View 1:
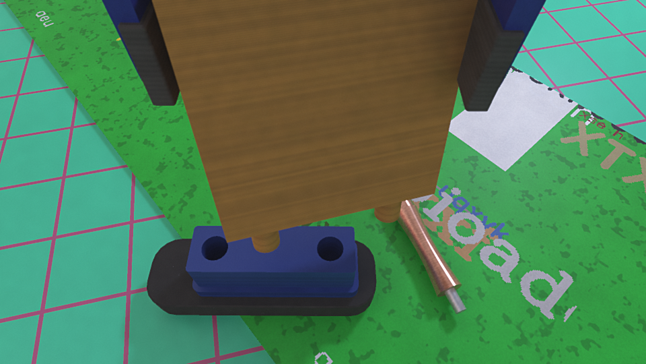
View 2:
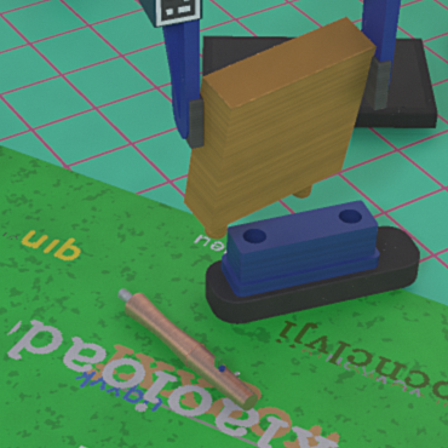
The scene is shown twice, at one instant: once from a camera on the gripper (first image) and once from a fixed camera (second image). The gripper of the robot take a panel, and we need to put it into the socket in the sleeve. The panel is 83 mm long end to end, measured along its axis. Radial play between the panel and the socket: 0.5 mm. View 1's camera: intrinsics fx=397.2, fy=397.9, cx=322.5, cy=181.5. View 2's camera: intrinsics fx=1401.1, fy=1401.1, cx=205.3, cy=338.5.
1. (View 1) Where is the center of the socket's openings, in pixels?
x=272, y=248
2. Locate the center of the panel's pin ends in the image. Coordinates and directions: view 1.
x=328, y=228
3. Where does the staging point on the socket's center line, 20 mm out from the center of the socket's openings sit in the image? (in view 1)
x=265, y=222
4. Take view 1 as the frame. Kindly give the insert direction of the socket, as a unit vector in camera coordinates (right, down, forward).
[0.01, 0.56, 0.83]
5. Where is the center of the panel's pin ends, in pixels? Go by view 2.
x=258, y=210
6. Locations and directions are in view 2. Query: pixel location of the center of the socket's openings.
x=302, y=226
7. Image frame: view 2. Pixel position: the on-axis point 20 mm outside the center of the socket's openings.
x=305, y=187
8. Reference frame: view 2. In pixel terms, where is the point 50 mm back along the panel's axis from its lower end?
x=277, y=124
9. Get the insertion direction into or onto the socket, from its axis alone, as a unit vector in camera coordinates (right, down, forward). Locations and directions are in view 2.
[-0.01, 0.73, 0.68]
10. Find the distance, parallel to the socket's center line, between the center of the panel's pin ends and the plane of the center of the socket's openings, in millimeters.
14 mm
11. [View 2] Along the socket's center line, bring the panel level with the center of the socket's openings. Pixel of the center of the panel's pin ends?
x=257, y=237
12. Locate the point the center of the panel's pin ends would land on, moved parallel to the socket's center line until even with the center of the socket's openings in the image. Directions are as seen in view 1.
x=328, y=245
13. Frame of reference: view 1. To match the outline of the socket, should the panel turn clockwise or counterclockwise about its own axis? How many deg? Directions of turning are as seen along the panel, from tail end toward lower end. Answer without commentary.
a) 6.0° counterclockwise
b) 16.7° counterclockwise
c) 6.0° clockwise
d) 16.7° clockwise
d
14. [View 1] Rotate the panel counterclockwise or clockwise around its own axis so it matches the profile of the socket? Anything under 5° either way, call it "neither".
clockwise
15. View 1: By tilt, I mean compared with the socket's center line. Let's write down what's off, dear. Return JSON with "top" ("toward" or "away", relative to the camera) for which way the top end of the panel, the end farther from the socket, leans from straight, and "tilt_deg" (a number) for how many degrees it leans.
{"top": "away", "tilt_deg": 13.3}
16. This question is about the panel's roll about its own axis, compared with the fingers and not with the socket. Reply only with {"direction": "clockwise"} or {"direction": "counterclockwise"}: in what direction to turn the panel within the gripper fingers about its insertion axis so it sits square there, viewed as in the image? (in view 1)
{"direction": "clockwise"}
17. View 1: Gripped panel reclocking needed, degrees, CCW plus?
-16.3°
